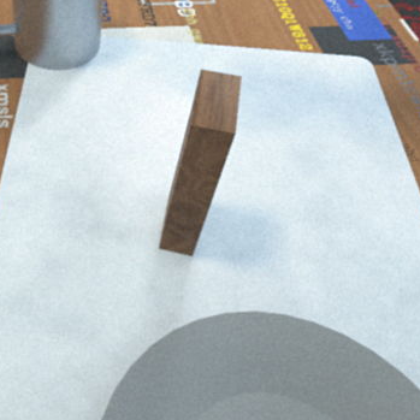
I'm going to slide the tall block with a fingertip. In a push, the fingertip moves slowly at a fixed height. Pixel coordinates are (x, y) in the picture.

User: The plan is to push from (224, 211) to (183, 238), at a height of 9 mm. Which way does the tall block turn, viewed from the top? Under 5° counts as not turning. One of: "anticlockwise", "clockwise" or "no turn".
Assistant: clockwise
